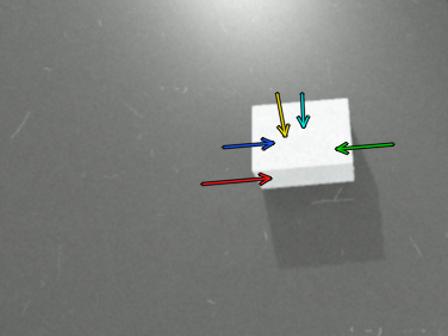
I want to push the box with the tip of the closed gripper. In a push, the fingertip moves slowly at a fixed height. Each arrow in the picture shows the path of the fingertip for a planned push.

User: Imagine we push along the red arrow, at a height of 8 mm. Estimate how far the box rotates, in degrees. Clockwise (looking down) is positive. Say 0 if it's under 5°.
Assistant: -15
